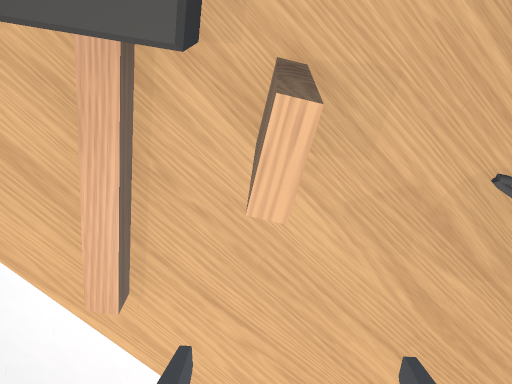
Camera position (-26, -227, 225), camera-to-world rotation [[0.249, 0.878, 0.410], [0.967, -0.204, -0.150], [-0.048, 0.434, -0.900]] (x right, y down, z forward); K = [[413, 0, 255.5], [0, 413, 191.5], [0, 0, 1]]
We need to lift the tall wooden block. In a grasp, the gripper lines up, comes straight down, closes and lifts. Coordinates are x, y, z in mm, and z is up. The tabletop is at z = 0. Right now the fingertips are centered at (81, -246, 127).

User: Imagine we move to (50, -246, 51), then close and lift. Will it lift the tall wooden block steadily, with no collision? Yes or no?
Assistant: Yes

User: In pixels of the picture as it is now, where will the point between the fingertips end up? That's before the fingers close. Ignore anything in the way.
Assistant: (274, 180)
